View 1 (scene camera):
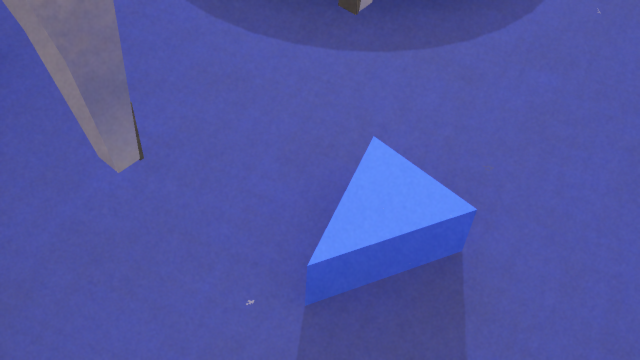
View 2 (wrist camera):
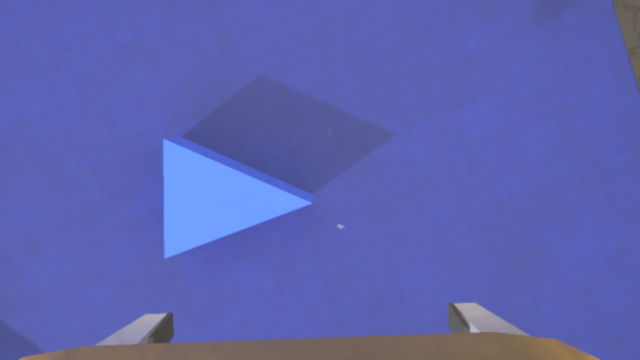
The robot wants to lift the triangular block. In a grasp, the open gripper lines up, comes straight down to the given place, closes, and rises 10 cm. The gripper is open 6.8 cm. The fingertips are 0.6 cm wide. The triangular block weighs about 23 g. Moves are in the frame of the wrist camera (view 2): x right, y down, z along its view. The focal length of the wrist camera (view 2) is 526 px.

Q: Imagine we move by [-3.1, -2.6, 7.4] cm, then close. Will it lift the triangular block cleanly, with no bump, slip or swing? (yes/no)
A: yes

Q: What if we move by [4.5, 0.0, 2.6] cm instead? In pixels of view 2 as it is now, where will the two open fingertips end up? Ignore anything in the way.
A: [348, 299] and [578, 291]

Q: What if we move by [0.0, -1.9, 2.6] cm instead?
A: [197, 234] and [427, 226]

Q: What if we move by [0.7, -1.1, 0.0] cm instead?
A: [203, 280] and [478, 271]
